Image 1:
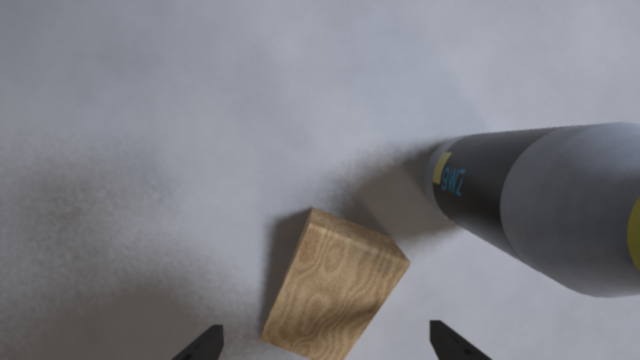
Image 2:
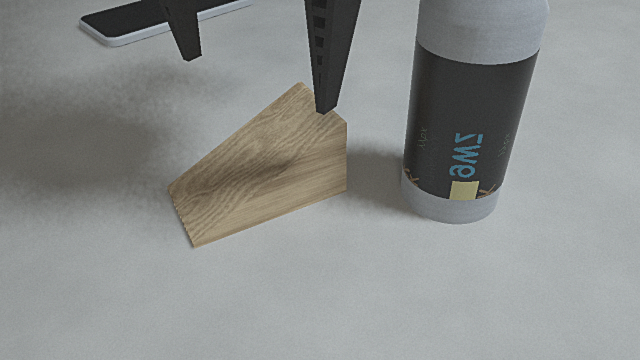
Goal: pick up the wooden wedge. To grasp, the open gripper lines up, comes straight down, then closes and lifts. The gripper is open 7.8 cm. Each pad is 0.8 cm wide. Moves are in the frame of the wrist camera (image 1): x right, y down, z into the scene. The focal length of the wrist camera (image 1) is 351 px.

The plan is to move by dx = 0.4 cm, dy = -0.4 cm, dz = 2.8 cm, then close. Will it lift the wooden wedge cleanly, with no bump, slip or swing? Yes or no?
No

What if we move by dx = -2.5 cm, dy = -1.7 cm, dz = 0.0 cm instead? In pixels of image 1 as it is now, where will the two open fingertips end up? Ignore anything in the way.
(157, 290) and (363, 286)

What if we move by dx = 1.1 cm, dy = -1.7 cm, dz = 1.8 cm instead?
(260, 275) and (441, 271)

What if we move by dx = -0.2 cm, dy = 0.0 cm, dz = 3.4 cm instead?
(238, 303) and (402, 300)

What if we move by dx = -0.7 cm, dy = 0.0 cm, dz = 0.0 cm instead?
(204, 334) and (409, 330)

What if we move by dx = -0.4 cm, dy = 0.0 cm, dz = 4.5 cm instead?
(239, 295) and (393, 292)
